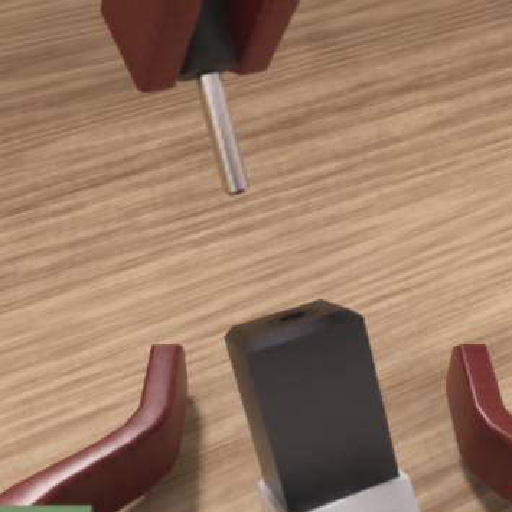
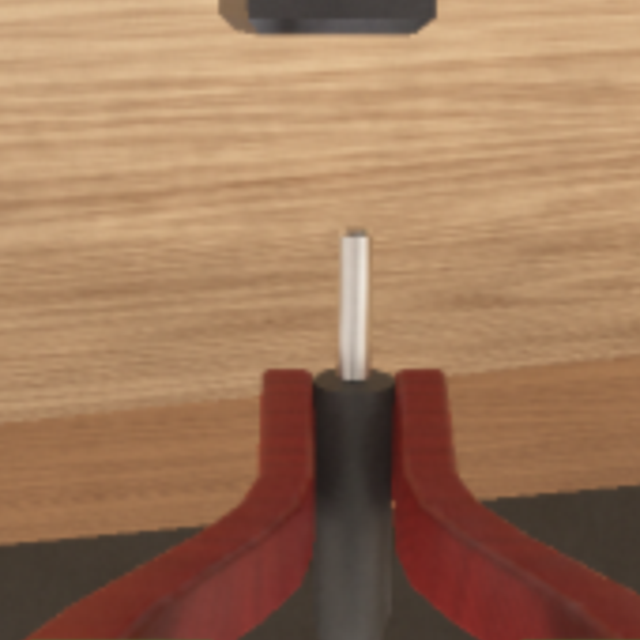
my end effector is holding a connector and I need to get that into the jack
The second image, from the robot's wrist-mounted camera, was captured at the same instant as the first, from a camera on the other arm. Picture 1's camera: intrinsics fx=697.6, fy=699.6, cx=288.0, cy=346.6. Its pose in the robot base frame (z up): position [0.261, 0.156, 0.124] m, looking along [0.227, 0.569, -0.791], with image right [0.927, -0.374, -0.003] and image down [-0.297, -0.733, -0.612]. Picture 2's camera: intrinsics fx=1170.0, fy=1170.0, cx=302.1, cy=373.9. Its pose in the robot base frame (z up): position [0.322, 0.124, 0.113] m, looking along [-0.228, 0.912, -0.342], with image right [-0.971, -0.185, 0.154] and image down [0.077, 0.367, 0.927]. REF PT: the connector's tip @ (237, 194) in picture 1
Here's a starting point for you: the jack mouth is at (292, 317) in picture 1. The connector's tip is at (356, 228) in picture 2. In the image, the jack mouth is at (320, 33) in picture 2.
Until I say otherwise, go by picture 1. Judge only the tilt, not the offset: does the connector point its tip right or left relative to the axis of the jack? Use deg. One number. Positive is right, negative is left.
0
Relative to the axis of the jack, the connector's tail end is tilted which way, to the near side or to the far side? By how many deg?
0°
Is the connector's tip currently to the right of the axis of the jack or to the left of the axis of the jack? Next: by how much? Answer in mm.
left, 3.5 mm
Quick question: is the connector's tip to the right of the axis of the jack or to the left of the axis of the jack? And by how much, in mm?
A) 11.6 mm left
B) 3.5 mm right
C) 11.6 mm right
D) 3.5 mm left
D
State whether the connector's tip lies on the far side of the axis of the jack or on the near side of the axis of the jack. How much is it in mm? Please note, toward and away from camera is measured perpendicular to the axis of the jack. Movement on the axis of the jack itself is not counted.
near side, 2.2 mm
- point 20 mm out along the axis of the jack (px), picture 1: (261, 195)
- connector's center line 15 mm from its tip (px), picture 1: (211, 93)
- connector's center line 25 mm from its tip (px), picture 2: (353, 435)
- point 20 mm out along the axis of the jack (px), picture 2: (319, 218)
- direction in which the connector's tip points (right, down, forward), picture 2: [0.00, -0.95, -0.32]
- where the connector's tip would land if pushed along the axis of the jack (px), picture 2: (359, 33)
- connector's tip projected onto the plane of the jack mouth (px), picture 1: (271, 325)
